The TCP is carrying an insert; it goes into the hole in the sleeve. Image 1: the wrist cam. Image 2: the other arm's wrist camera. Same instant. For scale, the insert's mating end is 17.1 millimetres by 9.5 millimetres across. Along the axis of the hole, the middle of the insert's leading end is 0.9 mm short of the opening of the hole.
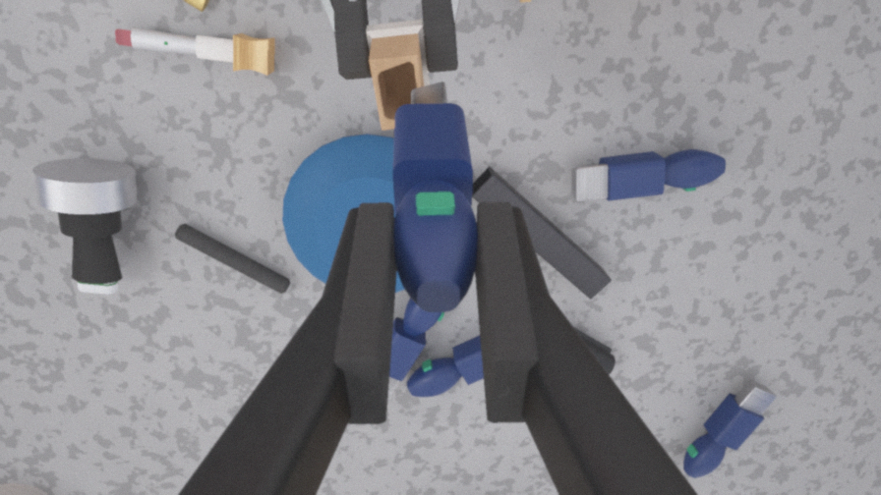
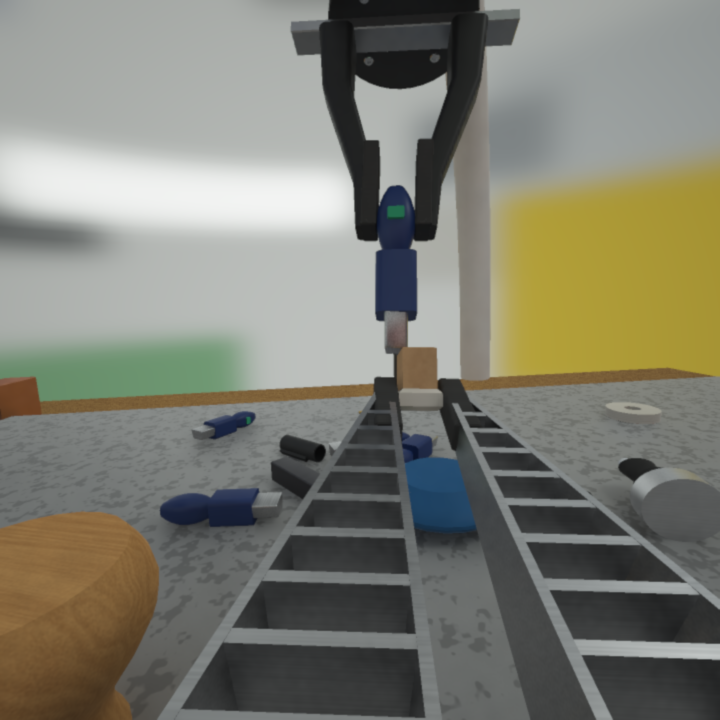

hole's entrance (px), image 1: (399, 94)

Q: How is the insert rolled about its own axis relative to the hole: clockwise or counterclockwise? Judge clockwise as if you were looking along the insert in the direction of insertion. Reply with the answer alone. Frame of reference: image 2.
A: clockwise
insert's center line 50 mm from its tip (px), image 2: (396, 237)
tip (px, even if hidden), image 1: (428, 110)
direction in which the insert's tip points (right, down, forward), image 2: [-0.01, 0.99, -0.14]
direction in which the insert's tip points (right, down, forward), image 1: [-0.04, -0.65, 0.76]
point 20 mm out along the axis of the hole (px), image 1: (398, 131)
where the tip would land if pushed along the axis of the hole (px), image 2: (396, 352)
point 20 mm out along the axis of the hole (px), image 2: (415, 303)
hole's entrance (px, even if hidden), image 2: (415, 351)
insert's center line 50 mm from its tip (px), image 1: (434, 221)

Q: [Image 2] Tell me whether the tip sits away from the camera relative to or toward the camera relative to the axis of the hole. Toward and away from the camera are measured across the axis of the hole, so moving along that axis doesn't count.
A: away

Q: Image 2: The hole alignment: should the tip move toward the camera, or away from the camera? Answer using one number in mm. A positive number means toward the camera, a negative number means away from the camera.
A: +4
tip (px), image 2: (396, 350)

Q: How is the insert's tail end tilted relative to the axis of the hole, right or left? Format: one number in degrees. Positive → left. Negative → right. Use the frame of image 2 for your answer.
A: 0
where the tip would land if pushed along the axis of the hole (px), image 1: (428, 108)

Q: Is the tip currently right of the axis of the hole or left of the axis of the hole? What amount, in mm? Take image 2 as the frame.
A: left, 8 mm

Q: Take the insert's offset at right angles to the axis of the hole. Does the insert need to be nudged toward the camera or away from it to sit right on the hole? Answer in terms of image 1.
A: Toward it

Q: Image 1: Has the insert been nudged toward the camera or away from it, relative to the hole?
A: Away from it
